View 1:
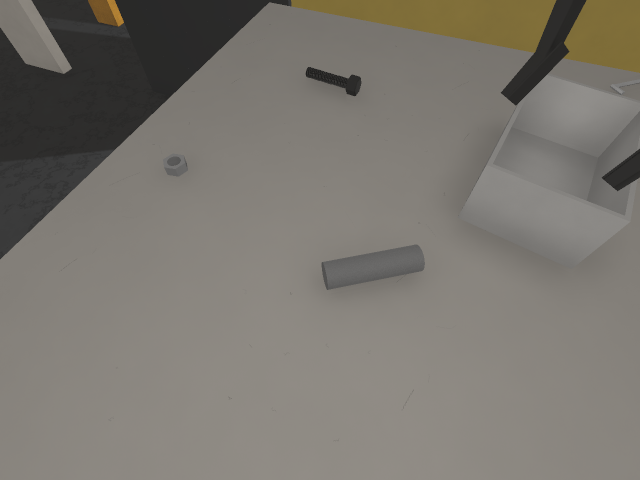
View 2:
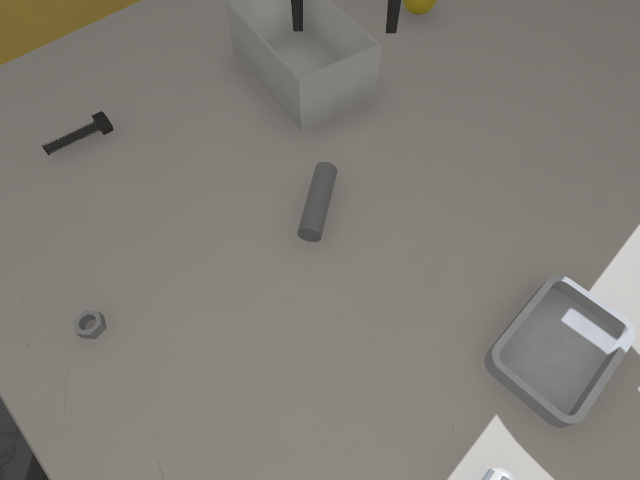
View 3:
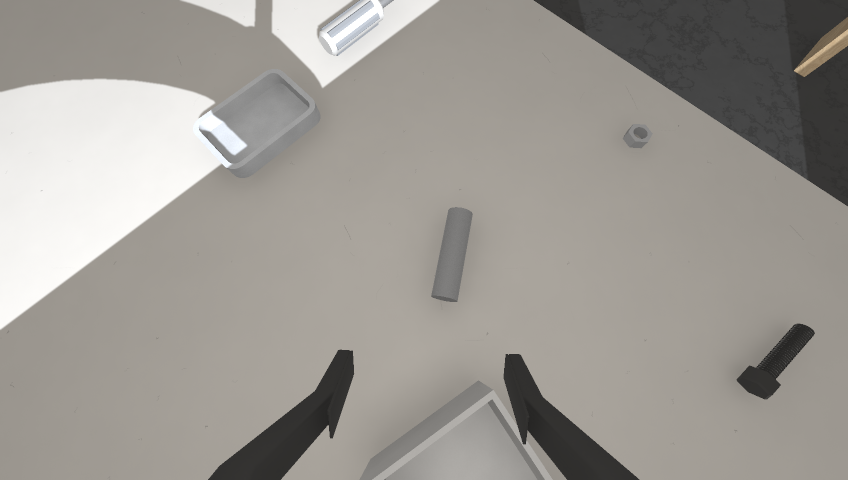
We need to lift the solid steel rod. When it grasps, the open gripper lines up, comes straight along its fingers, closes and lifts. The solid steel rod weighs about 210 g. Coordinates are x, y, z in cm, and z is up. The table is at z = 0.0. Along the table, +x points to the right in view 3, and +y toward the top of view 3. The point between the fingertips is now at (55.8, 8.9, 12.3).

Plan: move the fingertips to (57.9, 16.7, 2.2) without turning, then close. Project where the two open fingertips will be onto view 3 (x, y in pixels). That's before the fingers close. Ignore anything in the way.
(413, 253) and (496, 254)

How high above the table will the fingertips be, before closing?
2.2 cm

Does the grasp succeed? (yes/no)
no
